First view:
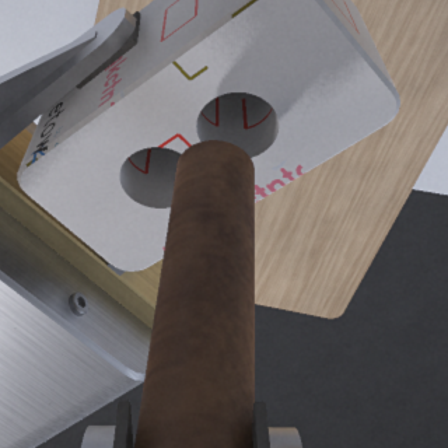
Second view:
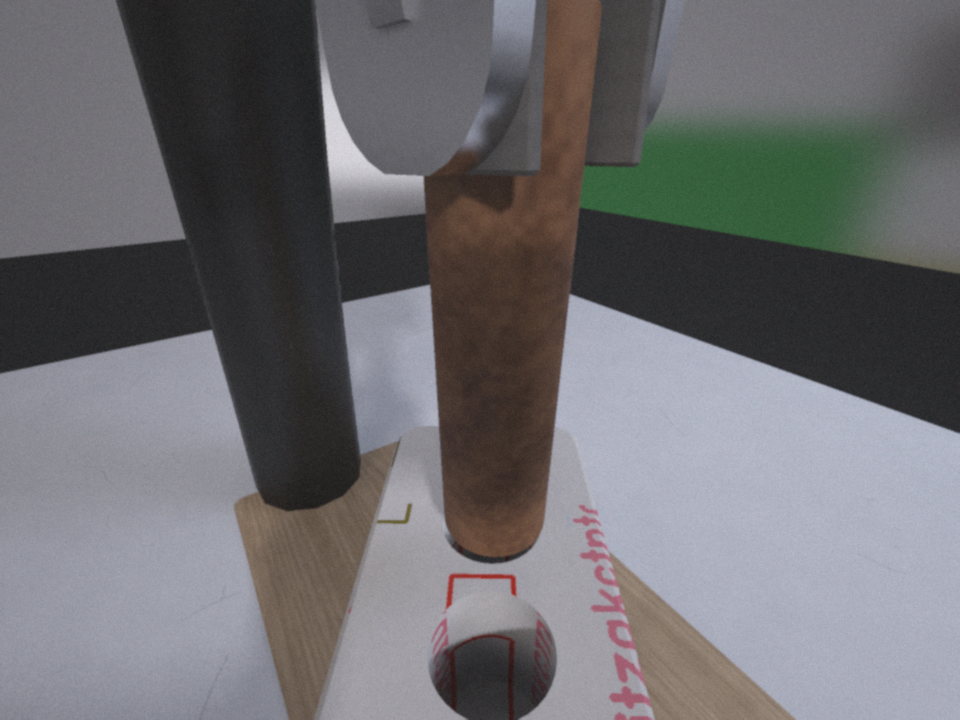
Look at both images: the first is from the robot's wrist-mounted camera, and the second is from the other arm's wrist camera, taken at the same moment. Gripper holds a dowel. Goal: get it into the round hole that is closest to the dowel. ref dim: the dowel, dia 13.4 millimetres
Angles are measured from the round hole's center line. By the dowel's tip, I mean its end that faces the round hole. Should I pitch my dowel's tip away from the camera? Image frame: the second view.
No.
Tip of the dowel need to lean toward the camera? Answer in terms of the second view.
Yes
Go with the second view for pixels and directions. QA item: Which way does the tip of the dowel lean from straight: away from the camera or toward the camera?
The tip leans 4.9° away from the camera.
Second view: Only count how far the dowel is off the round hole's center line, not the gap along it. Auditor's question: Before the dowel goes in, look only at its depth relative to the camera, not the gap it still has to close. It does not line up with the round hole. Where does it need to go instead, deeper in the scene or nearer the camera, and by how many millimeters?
Deeper in the scene, 5.3 mm
